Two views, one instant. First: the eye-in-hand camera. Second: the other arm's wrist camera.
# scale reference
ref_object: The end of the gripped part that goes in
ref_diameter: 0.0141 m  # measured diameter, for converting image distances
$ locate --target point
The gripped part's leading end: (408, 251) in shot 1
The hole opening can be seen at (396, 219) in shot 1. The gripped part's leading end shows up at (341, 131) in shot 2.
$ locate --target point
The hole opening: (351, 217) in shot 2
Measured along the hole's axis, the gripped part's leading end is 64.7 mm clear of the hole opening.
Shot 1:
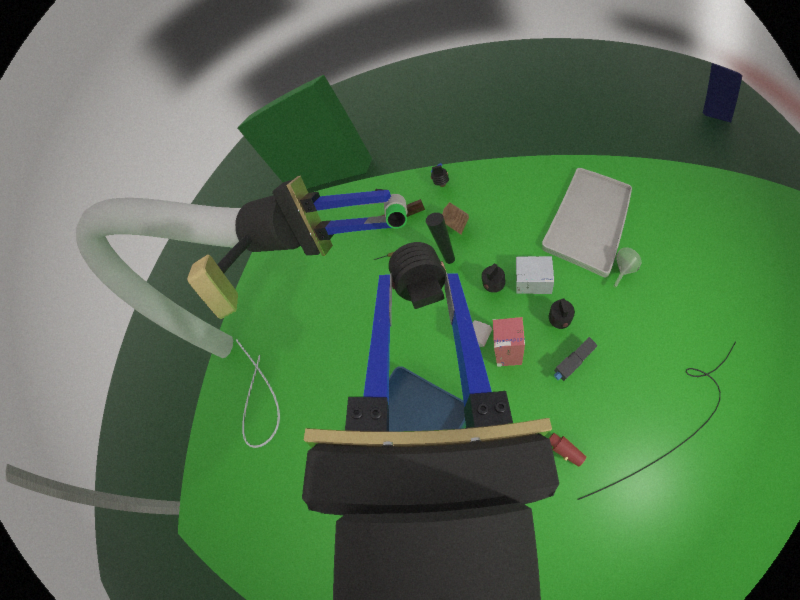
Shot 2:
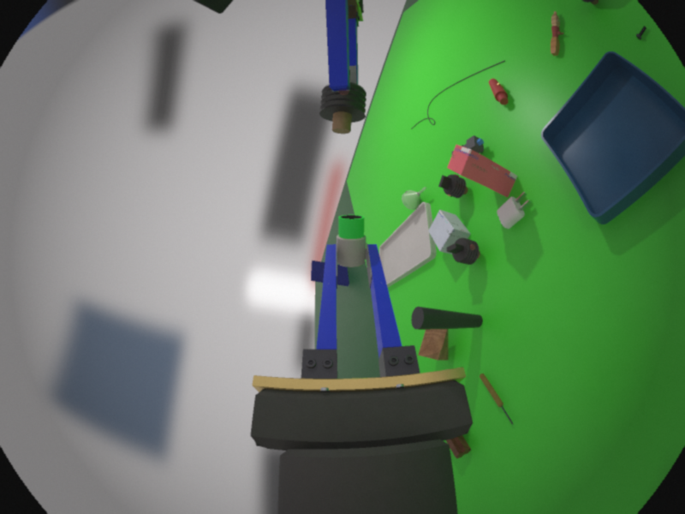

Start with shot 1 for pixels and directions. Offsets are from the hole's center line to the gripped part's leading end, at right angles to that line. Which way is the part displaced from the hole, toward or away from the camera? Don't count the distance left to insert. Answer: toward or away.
toward

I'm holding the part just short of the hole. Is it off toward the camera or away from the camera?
It's off toward the camera.

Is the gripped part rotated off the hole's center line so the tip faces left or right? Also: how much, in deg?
9° left

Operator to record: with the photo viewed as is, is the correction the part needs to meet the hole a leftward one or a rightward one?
Leftward

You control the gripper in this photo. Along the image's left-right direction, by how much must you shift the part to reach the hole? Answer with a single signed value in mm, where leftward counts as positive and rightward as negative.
+6 mm

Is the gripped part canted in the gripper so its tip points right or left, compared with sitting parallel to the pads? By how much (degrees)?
12° left

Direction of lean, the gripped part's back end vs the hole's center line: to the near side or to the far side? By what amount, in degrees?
3° to the far side

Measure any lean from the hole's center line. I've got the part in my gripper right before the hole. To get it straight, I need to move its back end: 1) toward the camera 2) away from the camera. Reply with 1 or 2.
1

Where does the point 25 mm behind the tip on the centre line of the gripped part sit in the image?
(417, 273)

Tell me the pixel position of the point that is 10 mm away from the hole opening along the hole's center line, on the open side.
(397, 224)

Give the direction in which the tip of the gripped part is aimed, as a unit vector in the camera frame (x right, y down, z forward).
[-0.22, -0.71, 0.67]

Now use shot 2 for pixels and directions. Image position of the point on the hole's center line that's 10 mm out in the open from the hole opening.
(351, 203)

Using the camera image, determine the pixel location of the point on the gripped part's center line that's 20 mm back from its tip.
(343, 107)

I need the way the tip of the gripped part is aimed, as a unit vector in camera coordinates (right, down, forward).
[-0.06, 0.98, 0.19]

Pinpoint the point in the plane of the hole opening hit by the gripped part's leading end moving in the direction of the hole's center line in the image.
(341, 215)

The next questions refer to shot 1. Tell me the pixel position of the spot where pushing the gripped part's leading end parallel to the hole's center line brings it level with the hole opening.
(402, 211)
